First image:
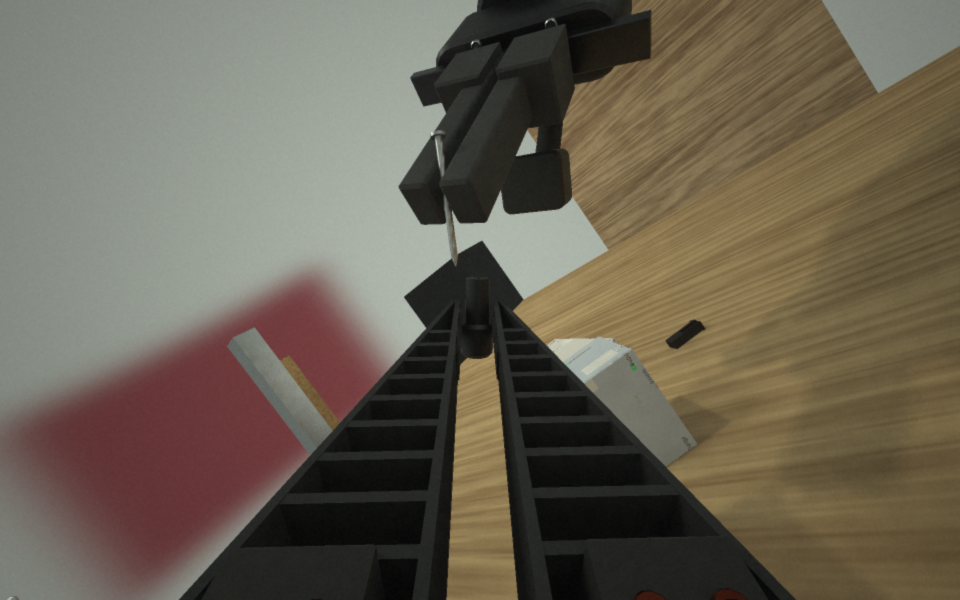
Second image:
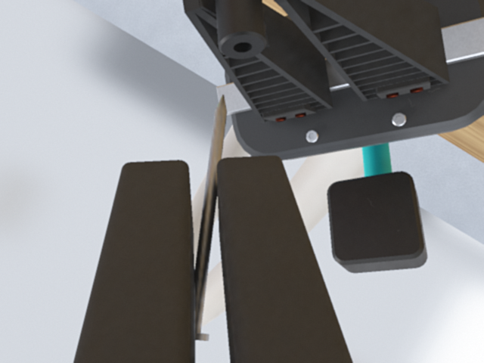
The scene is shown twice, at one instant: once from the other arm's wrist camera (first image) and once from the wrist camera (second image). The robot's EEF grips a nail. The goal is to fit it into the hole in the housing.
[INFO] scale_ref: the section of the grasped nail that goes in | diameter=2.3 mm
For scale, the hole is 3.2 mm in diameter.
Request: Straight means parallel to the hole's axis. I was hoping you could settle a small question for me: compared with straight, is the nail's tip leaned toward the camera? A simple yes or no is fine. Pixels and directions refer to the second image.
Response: No

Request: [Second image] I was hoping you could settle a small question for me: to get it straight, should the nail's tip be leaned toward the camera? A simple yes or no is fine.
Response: Yes

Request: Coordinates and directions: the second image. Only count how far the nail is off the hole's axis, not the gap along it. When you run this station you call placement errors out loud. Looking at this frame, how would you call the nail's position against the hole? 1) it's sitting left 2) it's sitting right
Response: 1

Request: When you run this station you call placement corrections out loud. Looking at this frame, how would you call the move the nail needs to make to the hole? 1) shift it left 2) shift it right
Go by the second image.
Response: 2

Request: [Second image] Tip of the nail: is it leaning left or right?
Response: Right.

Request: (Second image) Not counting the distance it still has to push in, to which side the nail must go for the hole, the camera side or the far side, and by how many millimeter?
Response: To the camera side, 8.7 mm.

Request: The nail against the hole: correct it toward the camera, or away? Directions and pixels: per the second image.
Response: toward the camera

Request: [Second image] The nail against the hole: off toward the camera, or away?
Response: away
